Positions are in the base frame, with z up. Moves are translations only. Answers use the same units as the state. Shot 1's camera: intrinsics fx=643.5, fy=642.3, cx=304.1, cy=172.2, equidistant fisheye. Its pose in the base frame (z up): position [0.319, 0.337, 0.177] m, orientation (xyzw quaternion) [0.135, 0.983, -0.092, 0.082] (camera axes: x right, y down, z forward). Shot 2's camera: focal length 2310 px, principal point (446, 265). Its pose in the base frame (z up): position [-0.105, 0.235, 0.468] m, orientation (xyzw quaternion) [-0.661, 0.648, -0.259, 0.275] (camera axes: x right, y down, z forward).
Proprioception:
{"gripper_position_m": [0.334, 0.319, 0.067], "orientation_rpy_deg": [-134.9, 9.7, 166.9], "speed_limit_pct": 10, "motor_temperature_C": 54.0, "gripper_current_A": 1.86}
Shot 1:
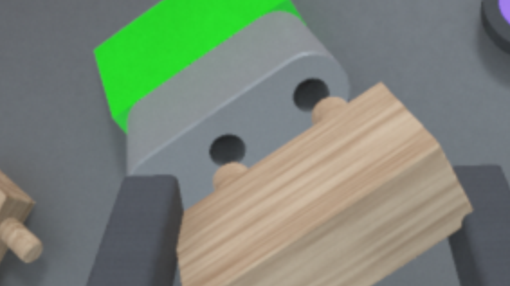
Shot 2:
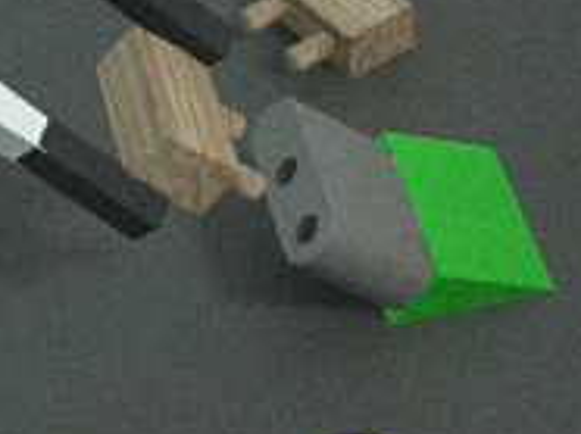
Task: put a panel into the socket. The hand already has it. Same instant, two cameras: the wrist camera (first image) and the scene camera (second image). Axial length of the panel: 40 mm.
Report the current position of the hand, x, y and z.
[0.334, 0.319, 0.067]
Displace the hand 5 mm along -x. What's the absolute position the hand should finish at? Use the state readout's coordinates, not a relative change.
[0.329, 0.319, 0.067]
